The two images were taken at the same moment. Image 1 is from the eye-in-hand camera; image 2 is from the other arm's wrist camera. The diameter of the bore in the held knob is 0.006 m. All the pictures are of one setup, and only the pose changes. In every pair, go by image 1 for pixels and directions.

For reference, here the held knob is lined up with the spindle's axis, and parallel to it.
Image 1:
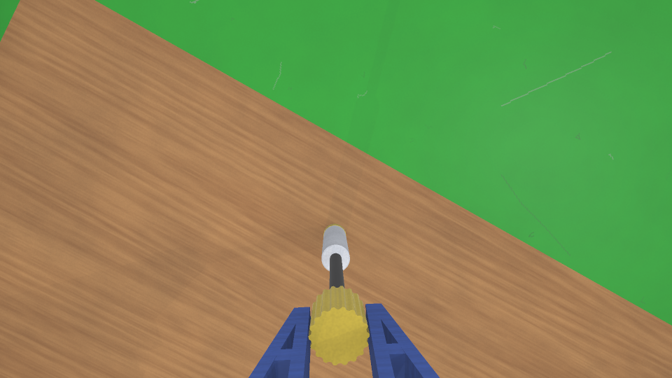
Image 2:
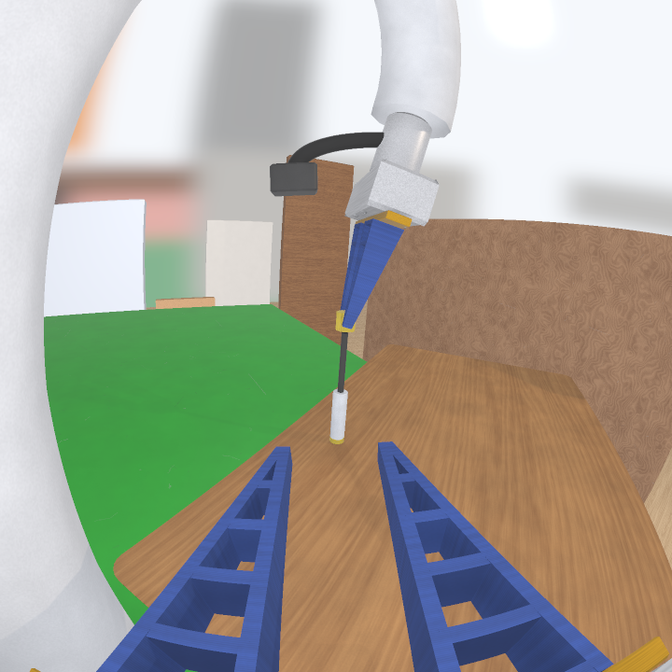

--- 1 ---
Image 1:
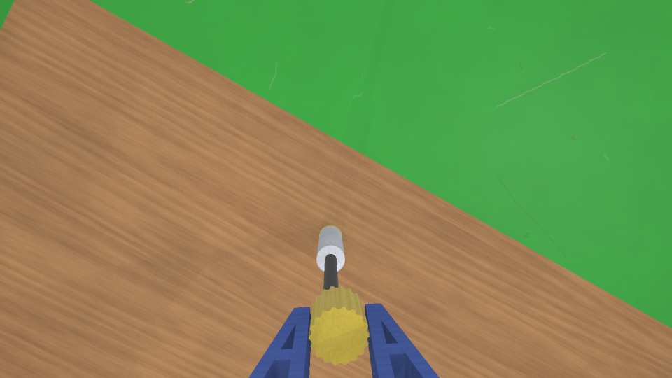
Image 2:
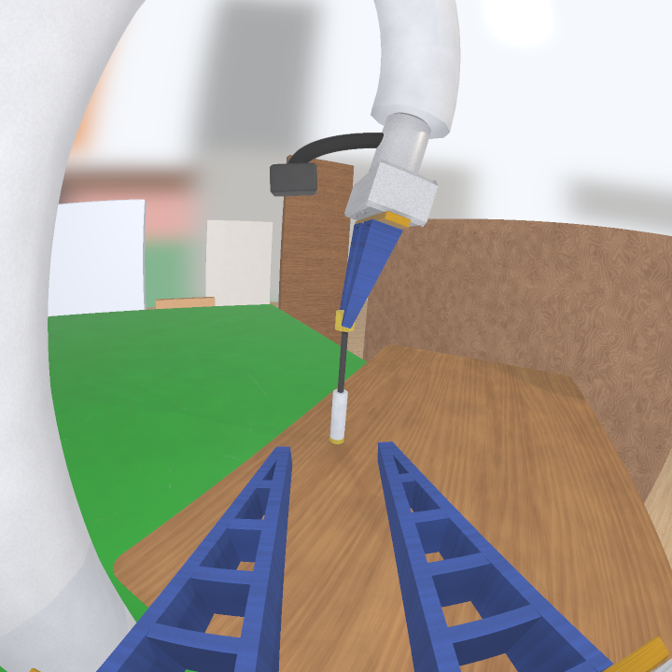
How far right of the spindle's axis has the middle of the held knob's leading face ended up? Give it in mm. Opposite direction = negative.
1.9
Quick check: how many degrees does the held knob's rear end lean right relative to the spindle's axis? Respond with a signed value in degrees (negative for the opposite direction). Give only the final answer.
1
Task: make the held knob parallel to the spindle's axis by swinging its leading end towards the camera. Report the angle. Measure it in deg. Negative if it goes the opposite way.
0
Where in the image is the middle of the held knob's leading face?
[337, 311]
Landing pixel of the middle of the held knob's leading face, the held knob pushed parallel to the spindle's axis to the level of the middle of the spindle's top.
[337, 308]

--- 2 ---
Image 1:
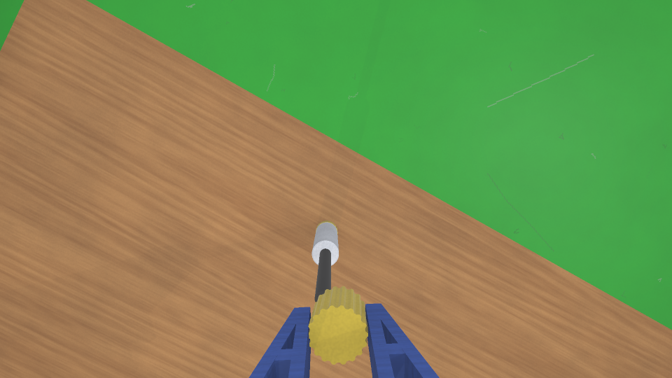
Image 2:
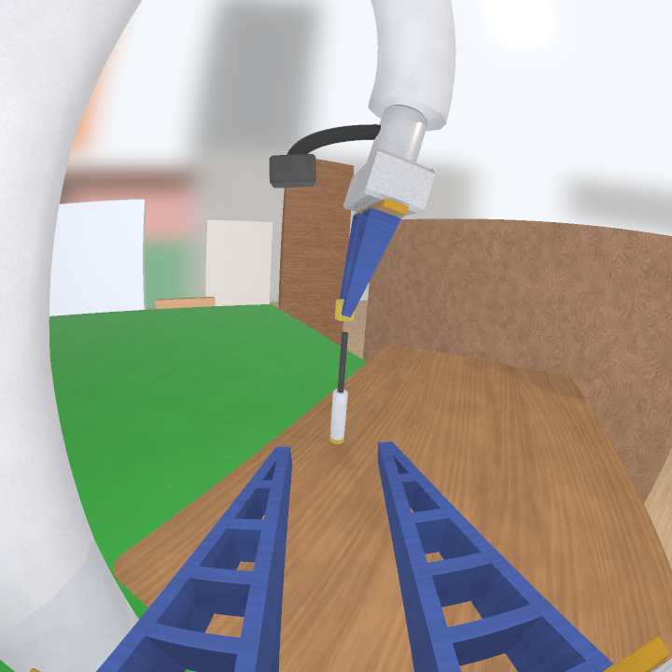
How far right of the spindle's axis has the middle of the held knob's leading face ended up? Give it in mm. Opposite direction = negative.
5.7
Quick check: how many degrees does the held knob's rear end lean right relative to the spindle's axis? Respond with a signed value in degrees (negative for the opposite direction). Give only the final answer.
-4
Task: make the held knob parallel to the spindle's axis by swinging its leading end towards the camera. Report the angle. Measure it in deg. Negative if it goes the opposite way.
2
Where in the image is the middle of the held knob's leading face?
[340, 311]
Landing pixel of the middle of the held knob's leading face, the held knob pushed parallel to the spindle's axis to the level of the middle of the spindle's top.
[339, 297]

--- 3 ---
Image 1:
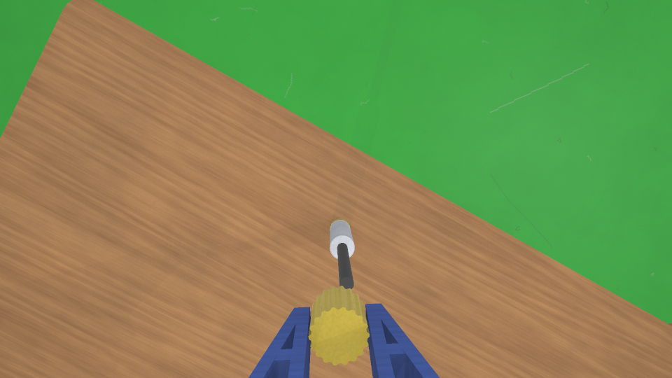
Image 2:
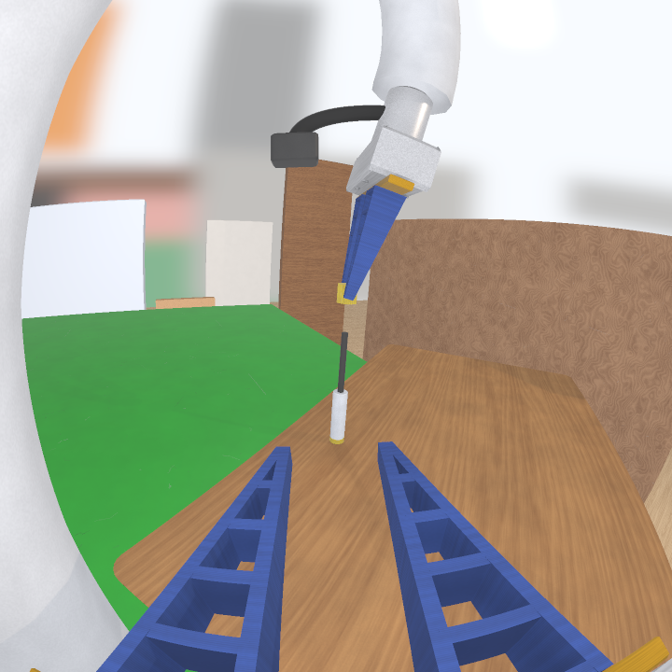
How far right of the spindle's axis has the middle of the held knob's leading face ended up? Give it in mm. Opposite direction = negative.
-3.8
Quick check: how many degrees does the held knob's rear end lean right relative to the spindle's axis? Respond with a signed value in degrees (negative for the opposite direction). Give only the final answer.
0
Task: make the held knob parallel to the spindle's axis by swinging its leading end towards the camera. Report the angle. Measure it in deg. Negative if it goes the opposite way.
0
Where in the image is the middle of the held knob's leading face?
[338, 311]
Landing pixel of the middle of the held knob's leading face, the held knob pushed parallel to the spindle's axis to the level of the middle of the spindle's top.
[336, 281]

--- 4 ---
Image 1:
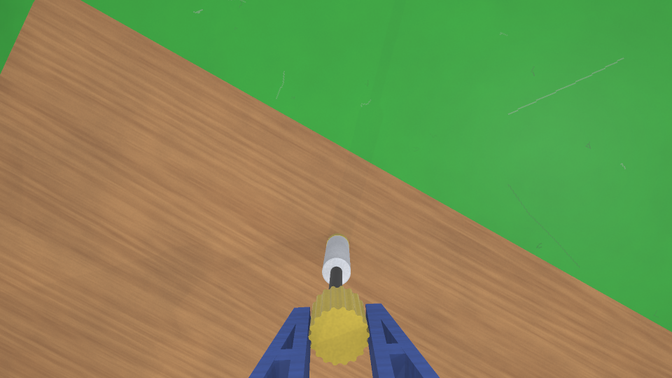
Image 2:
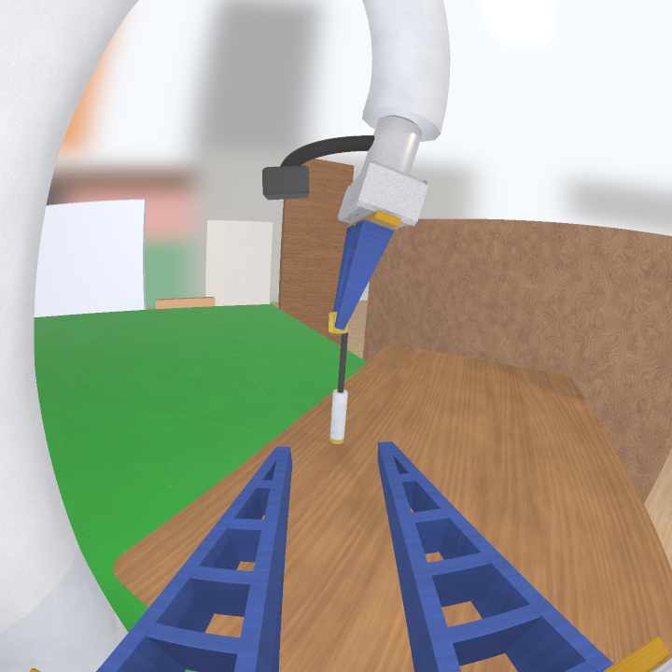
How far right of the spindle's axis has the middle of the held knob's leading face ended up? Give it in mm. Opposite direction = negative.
1.2
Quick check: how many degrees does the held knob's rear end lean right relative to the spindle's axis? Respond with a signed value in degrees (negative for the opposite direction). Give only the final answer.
2
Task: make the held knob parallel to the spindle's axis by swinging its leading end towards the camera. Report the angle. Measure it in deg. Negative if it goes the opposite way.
0
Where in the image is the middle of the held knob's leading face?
[338, 311]
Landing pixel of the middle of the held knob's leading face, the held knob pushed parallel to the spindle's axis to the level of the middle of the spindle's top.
[338, 310]

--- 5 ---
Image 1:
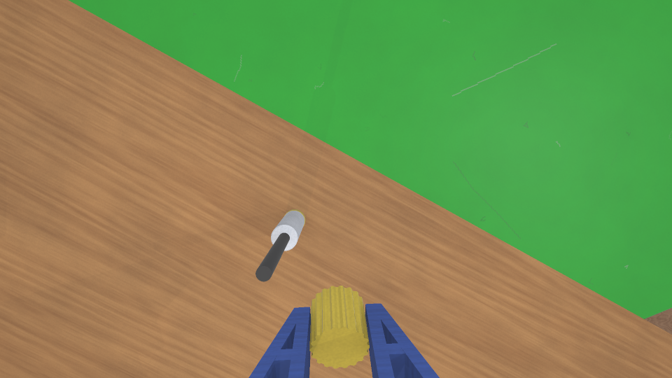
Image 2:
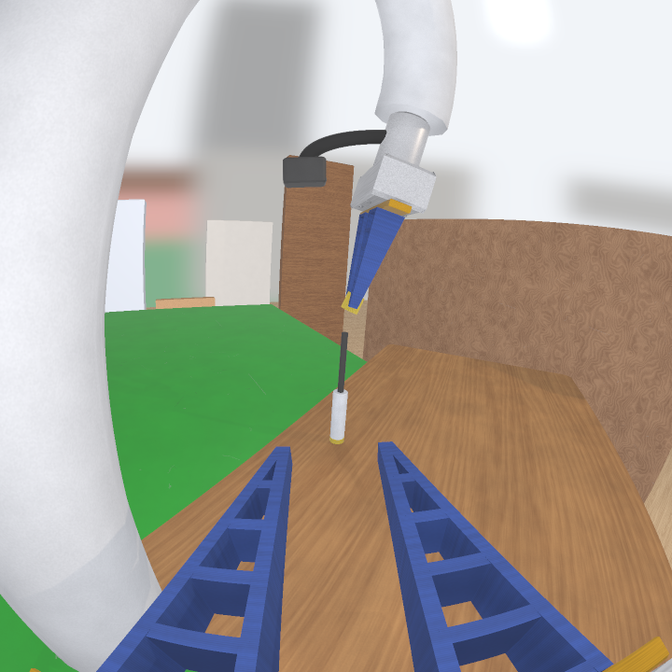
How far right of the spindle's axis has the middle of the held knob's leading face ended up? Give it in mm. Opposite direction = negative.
26.3
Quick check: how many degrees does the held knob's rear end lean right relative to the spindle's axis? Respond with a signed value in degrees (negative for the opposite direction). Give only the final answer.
7
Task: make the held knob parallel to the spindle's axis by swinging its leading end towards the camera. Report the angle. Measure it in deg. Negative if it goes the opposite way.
-21
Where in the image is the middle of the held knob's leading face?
[337, 305]
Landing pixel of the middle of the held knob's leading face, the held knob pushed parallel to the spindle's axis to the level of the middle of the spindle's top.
[336, 288]
